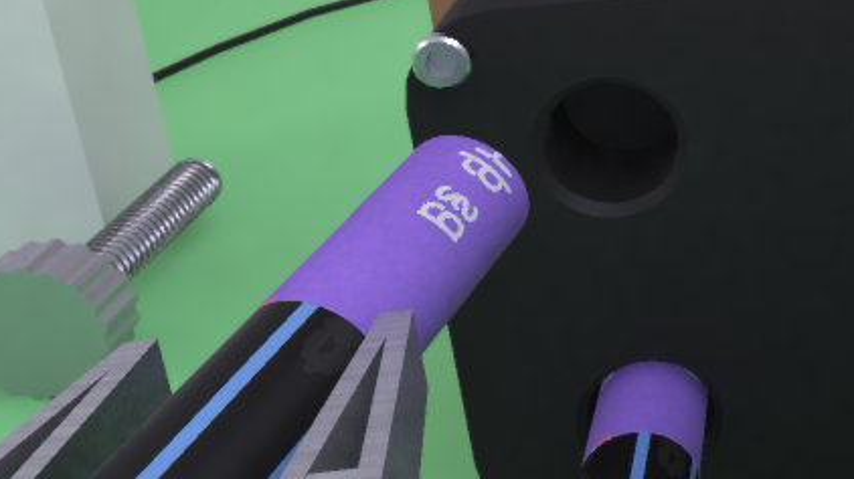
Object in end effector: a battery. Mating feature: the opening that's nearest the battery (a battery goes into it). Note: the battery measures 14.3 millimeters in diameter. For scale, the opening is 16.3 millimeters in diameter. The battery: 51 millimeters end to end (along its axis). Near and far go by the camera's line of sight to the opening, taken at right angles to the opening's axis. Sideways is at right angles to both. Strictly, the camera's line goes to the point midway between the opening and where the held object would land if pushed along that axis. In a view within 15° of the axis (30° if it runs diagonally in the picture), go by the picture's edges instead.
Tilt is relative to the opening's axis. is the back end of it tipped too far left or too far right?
left

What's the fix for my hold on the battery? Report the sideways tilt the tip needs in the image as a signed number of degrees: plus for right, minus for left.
-12°

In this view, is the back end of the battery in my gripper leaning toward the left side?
Yes

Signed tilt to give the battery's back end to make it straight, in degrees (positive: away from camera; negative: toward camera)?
-14°

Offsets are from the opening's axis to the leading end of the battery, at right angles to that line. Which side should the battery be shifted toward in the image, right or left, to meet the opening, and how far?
Right, 12.9 mm
